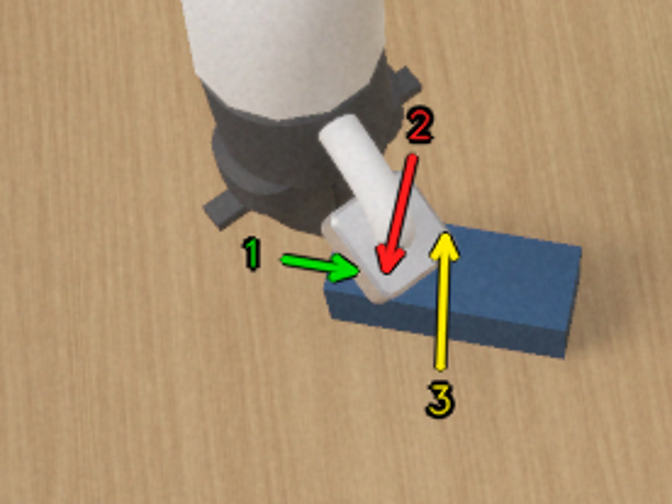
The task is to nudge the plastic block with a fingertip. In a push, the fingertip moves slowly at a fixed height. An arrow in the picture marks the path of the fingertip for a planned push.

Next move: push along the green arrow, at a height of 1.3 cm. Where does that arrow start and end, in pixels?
From (284, 259) to (353, 271)

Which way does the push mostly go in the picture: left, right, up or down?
right

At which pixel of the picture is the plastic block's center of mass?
(454, 283)

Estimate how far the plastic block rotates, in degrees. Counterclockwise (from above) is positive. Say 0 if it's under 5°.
0
